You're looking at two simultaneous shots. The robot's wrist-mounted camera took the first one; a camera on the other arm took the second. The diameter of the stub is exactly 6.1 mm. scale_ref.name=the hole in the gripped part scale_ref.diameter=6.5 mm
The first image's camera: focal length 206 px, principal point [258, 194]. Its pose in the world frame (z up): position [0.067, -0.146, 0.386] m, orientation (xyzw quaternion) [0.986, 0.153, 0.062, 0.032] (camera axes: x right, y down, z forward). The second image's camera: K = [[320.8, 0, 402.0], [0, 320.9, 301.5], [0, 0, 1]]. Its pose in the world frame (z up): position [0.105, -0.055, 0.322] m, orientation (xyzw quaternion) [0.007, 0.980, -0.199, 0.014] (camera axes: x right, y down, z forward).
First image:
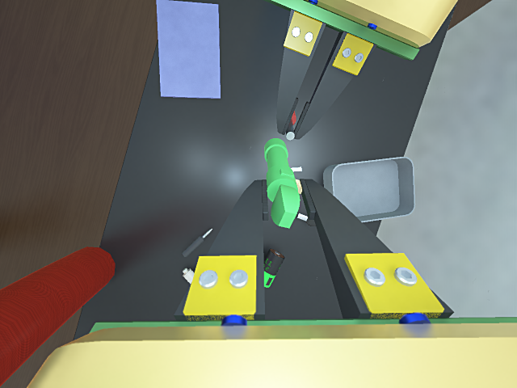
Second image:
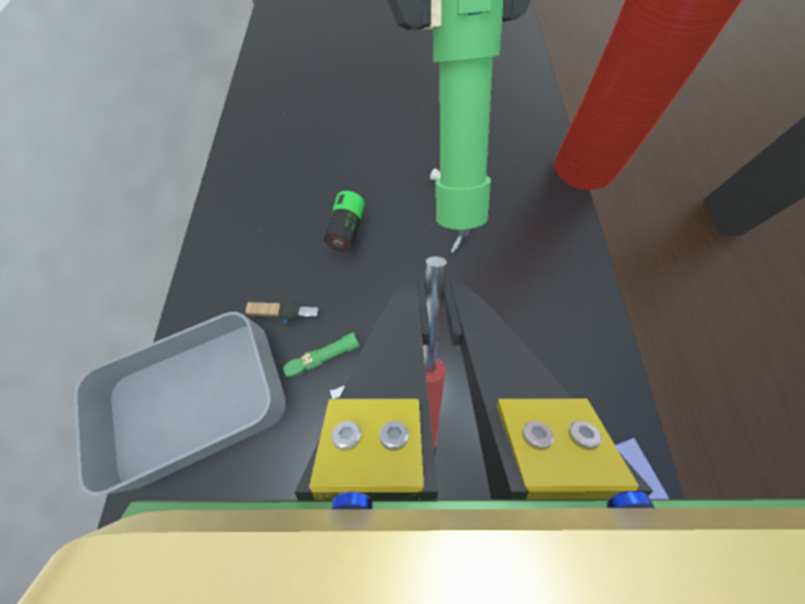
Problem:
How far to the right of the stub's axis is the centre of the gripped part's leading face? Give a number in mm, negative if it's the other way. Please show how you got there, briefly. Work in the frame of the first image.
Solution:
Leading end at [275, 148], stub at [290, 136]
Gap along the axis ≈ 10.0 mm
Pushed straight on, it lands at [275, 143]
Its miss has a component of 14.9 px to the left
Scale that way ≈ 1.36 px/mm
Offset = 14.9 / 1.36 = 11.0 mm
Answer: -11.0
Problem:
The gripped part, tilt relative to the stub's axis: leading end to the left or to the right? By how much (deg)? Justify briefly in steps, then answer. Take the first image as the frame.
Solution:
Leading end at [275, 148]
50 mm back along its center line: [281, 186]
If it were straight, that would be at [272, 185]
The difference has a component of 9.2 px to the right
At about 1.97 px/mm, that's 9.2 / 1.97 = 4.7 mm
Its back end leans asin(4.7 / 50) = 5° that way, so its leading end points to the left
Answer: 5° left
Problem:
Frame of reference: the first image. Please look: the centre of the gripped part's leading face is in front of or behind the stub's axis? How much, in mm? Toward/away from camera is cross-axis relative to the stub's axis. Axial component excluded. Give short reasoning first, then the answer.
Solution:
The first image: leading end at [275, 148], stub at [290, 136]
The second image: leading end at [461, 219], stub at [436, 261]
Let g be the gap along the axis, d the offset away from the first image's camera, and s the offset to the right in the first image
s ≈ -11.0 mm
In the first image it looks 7.1 mm out along the axis: 0.31 g + 0.94 d + 0.11 s = 7.1
In the second image it looks 13.6 mm out along the axis: 0.88 g + 0.41 d - 0.23 s = 13.6
Solving: g = 10.0 mm, d = 5.5 mm
Answer: 5.5 mm behind
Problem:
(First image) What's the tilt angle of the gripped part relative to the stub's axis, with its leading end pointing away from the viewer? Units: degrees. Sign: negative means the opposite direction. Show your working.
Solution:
Leading end at [275, 148]
50 mm back along its center line: [281, 186]
If it were straight, that would be at [272, 185]
The difference has a component of 1.4 px away from the viewer
At about 1.68 px/mm, that's 1.4 / 1.68 = 0.8 mm
Its back end leans asin(0.8 / 50) = 1° that way, so its leading end points toward the viewer
Answer: -1
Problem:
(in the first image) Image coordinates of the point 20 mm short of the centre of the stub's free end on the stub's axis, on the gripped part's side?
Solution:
[291, 145]
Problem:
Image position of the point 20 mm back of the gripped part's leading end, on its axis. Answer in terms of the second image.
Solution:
[463, 150]
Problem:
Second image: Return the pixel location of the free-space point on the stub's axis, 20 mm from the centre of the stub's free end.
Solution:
[441, 196]
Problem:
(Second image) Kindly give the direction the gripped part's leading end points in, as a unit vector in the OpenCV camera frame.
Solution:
[0.09, 0.80, 0.60]
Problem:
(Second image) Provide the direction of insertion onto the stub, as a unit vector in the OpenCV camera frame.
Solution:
[-0.01, 0.81, 0.58]
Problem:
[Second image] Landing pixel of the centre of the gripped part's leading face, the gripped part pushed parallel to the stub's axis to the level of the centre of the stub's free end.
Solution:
[458, 248]
